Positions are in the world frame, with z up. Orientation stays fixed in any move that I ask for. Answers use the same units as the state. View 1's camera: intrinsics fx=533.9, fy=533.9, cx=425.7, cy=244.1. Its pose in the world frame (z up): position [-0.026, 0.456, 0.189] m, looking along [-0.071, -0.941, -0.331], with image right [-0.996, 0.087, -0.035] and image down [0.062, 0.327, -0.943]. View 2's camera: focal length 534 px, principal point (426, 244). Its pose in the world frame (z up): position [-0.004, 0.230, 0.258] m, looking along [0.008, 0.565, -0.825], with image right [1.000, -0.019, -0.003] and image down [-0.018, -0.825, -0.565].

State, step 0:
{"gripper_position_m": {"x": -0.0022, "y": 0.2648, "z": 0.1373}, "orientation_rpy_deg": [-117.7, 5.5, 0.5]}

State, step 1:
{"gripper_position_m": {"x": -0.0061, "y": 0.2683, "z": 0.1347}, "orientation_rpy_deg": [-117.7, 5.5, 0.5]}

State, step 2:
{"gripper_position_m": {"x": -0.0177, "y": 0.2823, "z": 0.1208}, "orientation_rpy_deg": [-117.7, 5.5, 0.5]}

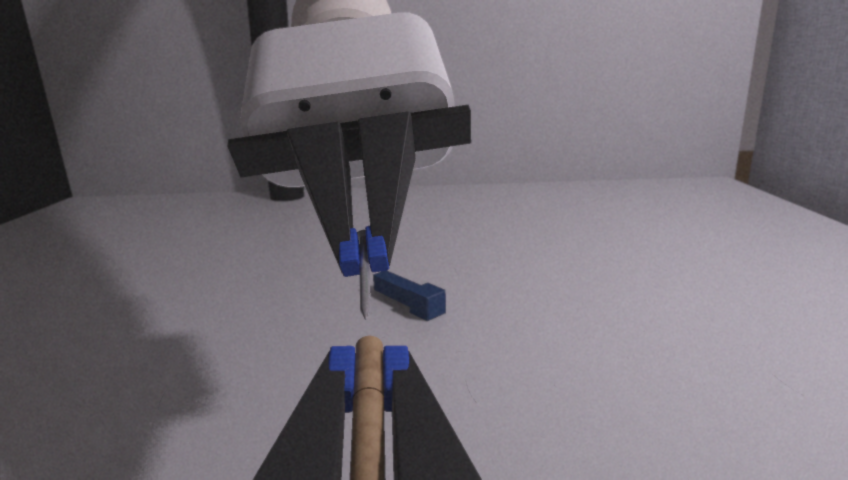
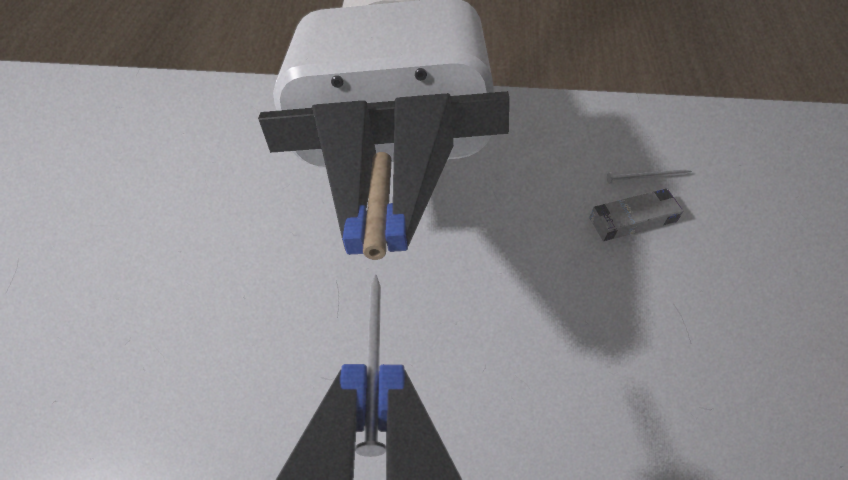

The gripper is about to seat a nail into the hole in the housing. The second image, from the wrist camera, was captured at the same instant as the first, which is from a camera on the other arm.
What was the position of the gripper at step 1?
{"x": -0.0061, "y": 0.2683, "z": 0.1347}
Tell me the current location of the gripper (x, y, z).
{"x": -0.0177, "y": 0.2823, "z": 0.1208}
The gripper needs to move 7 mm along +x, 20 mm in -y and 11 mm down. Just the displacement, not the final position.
{"x": 0.0070, "y": -0.0200, "z": -0.0110}
